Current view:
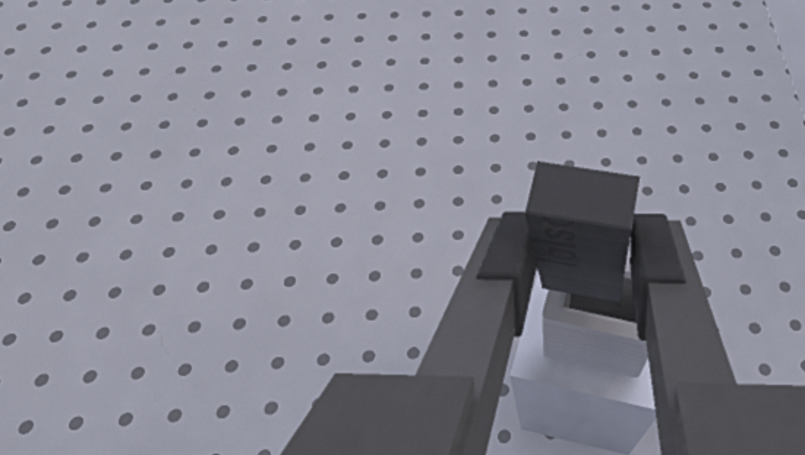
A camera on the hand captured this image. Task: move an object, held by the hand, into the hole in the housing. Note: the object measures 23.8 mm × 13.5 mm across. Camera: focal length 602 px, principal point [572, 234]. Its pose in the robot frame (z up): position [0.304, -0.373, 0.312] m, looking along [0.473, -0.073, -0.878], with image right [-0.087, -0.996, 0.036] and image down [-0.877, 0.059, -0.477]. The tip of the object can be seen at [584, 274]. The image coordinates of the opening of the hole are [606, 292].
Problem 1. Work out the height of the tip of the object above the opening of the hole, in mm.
6.1 mm
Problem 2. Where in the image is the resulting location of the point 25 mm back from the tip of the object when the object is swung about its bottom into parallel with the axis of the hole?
[589, 235]
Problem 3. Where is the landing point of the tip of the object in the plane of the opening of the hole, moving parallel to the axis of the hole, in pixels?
[583, 283]
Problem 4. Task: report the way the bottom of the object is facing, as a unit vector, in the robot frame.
[0.09, -0.07, -0.99]
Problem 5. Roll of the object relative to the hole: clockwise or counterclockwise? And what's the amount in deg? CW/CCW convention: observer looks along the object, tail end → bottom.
Counterclockwise, 2°
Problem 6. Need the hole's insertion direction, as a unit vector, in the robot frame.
[0.00, 0.00, -1.00]
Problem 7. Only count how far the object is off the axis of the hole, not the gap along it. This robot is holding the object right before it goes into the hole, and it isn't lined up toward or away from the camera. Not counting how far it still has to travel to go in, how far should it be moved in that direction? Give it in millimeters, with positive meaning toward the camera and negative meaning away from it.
+1.9 mm
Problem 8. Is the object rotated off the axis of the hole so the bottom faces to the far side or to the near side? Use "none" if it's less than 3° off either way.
Far side
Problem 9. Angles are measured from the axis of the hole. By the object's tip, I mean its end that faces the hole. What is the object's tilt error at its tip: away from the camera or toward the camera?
The tip is off by 6° away from the camera.
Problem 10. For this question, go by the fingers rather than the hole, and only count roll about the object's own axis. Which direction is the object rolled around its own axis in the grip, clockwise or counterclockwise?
Clockwise
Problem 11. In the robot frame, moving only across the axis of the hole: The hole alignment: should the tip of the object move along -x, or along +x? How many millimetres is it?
-x, 3.8 mm
